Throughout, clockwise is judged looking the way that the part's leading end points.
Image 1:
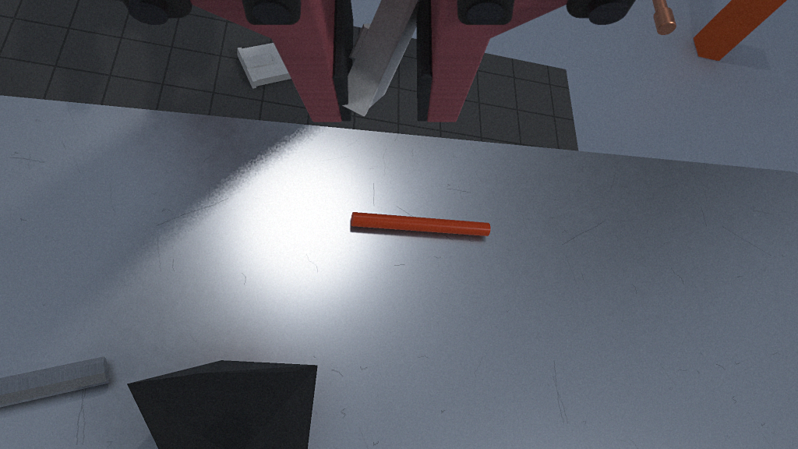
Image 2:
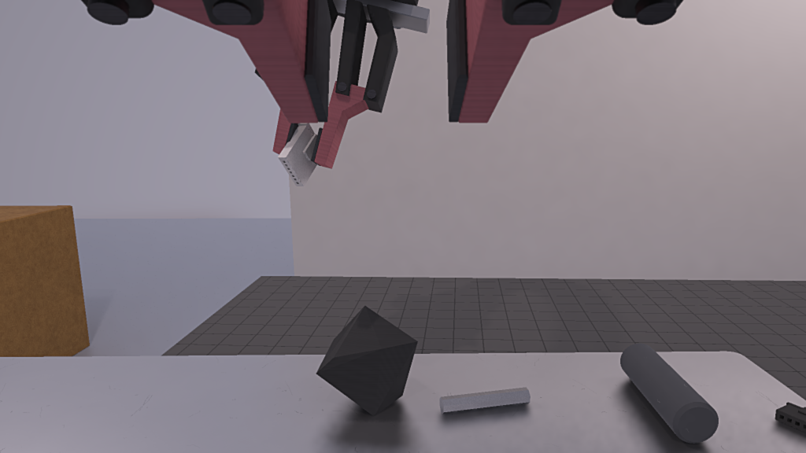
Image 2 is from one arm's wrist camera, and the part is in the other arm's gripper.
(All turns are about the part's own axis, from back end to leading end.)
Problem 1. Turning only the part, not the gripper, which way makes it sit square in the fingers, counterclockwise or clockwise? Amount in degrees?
counterclockwise, 26°
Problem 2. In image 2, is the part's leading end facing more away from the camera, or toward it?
toward
